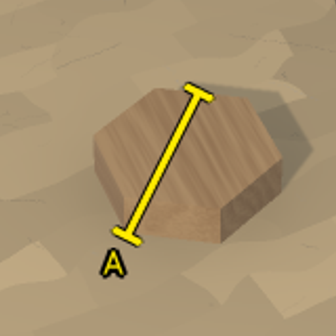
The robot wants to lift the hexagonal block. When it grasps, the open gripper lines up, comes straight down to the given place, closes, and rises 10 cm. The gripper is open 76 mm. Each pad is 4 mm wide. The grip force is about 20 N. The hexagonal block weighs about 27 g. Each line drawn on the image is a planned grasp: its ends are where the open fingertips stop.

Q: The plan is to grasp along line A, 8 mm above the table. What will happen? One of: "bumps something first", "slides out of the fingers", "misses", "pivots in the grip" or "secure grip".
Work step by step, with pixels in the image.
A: Open fingertips: (127, 236) and (198, 92)
Way in: clear.
The fingers overlap it by 8 mm from their tips.
Width at the pads: 56 mm
Once gripped, the pads press on it about 10° from head-on.
Weight: about 27 g
Center of mass: (187, 164), 8 mm horizontally from the middle of where it's gripped
The pads can hold that.
Answer: secure grip
